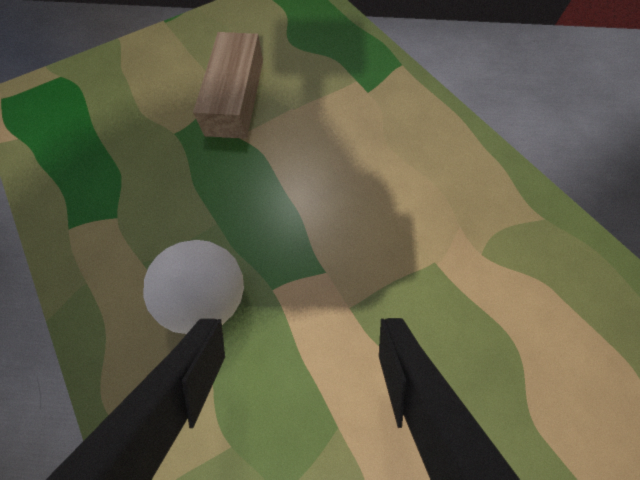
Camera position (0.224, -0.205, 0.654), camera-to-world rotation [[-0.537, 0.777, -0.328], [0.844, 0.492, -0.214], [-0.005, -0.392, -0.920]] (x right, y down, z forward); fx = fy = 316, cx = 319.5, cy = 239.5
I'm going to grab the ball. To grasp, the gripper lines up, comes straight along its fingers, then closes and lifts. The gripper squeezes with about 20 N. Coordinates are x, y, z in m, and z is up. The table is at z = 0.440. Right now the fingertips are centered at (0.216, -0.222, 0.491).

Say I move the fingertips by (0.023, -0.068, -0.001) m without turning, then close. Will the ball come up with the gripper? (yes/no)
no
